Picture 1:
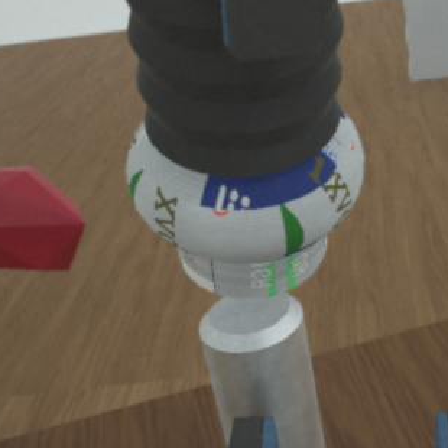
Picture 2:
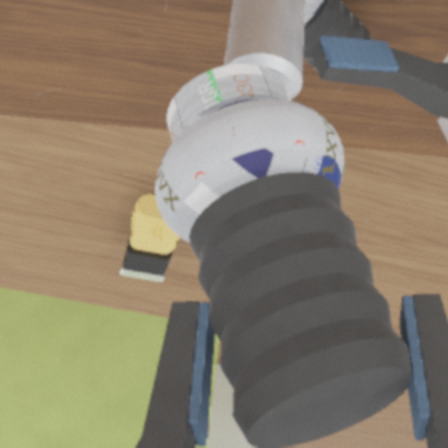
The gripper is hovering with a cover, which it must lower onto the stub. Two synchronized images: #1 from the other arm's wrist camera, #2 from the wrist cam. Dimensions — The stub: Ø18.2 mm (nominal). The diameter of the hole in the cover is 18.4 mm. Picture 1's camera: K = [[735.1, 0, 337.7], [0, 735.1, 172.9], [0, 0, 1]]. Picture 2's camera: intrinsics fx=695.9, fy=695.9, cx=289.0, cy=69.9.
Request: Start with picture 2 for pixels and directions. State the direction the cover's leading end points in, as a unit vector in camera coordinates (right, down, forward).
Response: [-0.31, -0.70, 0.65]
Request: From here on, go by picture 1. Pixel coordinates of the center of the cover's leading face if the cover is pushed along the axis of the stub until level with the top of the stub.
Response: (261,285)
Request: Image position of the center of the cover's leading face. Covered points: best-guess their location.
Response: (253,241)
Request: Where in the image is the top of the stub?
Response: (249,309)
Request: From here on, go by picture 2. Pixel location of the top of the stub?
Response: (261,87)
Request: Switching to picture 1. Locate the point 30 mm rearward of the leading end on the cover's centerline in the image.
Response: (243,106)
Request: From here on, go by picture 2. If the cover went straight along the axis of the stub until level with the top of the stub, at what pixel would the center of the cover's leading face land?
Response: (232,74)
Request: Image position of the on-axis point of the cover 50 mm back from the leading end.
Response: (302,326)
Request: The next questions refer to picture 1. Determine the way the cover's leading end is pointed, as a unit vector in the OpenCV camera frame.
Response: [-0.03, 0.74, 0.67]
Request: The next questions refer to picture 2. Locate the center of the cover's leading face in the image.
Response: (227,107)
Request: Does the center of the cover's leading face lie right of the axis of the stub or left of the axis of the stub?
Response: Left
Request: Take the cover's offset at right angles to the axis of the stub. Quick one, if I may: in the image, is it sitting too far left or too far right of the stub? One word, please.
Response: left
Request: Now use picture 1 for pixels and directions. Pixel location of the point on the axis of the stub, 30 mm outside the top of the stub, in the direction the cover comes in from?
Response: (217,151)
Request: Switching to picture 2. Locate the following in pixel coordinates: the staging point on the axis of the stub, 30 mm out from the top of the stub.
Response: (251,202)
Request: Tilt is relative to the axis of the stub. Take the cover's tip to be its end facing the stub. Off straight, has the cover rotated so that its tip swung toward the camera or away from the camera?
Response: Away from the camera
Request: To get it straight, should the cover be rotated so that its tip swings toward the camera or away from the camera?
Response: Toward the camera
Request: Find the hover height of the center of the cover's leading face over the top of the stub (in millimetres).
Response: 9.3 mm
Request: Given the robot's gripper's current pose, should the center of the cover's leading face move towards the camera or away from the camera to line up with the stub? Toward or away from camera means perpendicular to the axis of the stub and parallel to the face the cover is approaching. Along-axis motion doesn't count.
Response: Away
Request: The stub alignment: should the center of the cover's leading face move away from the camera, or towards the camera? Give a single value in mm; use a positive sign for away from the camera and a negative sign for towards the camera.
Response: 3.2
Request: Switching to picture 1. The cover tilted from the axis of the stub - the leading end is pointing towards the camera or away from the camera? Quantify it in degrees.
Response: Away, 20 deg
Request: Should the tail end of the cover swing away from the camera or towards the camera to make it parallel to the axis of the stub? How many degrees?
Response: Away, 20 deg
